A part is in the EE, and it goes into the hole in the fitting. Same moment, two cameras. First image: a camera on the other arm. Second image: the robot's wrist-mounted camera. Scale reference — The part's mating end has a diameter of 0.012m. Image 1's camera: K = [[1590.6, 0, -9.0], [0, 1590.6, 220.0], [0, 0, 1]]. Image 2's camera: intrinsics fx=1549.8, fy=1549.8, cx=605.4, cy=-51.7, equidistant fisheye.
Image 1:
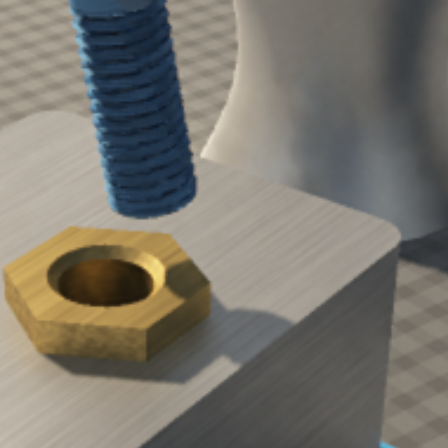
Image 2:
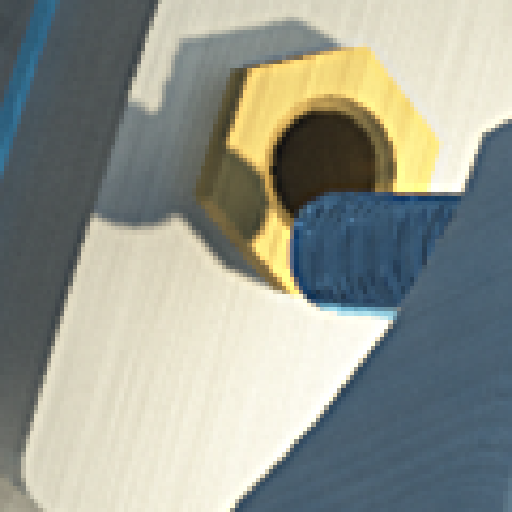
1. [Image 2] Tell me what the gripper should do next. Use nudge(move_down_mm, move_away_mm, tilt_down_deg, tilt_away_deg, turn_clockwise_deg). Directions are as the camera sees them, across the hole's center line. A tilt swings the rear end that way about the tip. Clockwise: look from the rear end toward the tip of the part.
nudge(-8.3, 2.6, 4, -9, 0)
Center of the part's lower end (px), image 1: [153, 197]
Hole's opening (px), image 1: [105, 274]
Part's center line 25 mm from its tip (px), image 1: [120, 20]
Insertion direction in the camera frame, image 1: [0.04, 0.87, 0.49]
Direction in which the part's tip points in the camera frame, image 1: [0.21, 0.86, 0.47]
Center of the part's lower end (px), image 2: [334, 254]
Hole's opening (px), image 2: [331, 169]
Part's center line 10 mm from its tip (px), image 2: [398, 256]
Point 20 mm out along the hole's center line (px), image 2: [430, 176]
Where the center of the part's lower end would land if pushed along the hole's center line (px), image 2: [299, 247]
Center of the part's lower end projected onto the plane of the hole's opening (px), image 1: [153, 250]
